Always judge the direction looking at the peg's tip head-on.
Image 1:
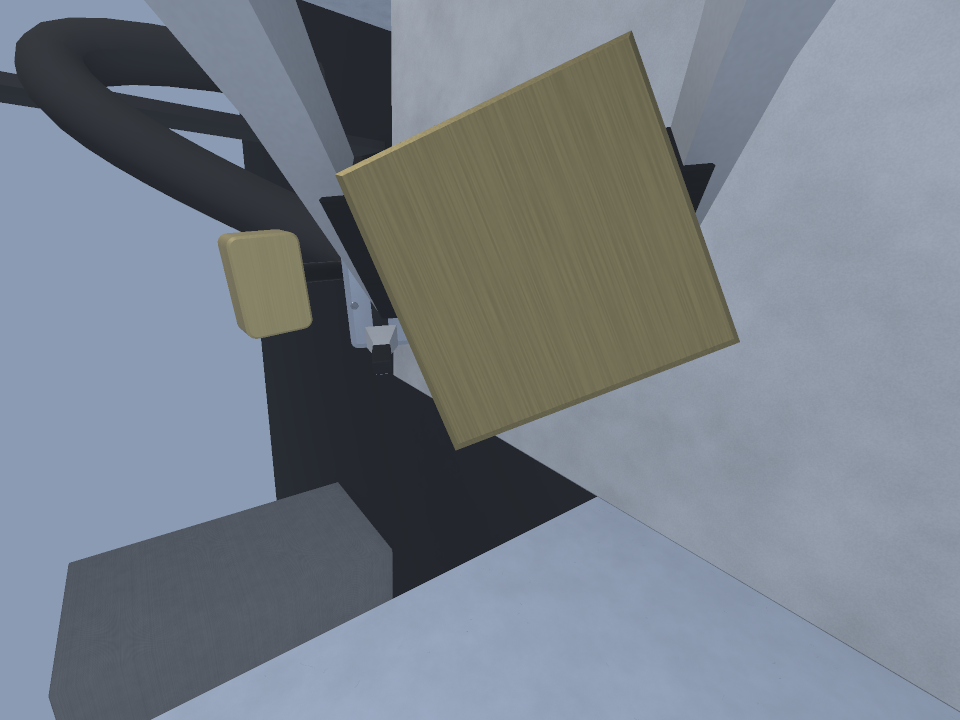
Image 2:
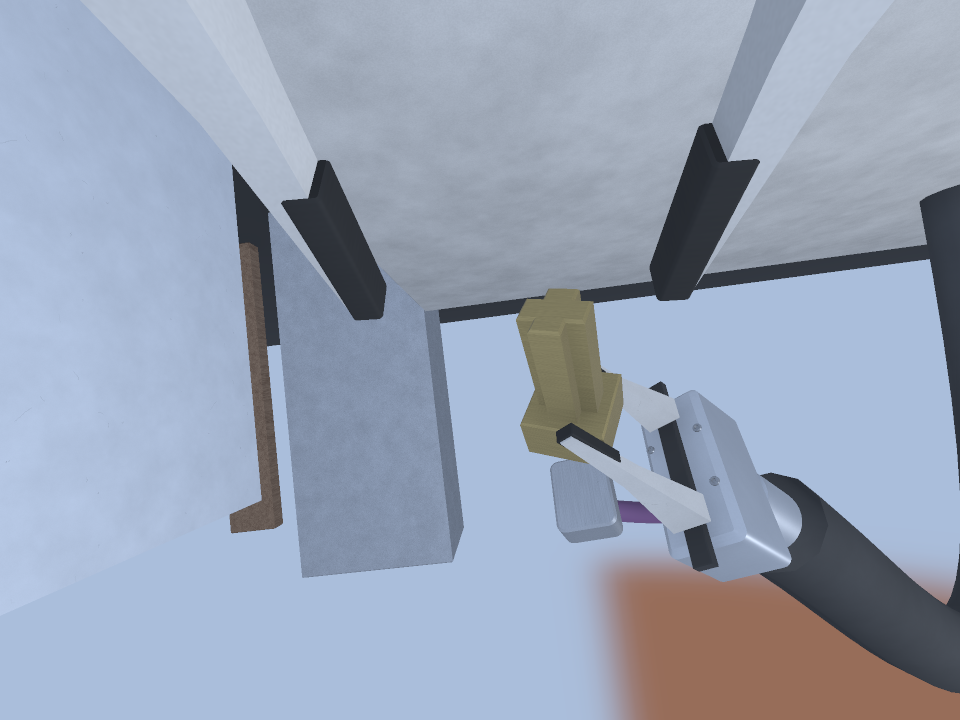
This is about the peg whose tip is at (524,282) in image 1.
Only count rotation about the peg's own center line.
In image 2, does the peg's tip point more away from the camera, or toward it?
Toward
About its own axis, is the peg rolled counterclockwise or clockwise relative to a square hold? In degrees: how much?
19 degrees clockwise
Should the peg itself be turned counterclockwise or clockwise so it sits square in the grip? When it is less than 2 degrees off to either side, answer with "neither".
Counterclockwise
